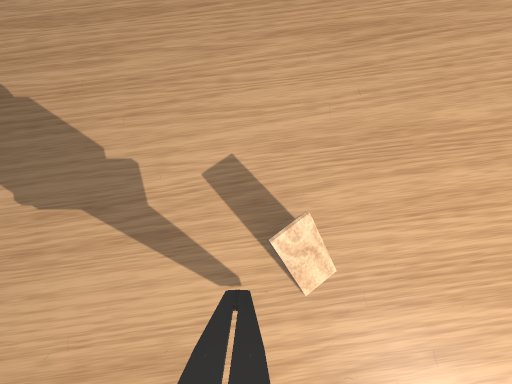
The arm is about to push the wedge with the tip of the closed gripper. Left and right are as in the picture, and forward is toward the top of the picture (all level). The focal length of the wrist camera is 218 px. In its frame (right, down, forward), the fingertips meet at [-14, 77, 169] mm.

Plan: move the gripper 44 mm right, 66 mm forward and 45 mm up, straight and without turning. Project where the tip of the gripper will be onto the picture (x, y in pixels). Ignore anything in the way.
[302, 195]

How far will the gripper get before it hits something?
About 40 mm
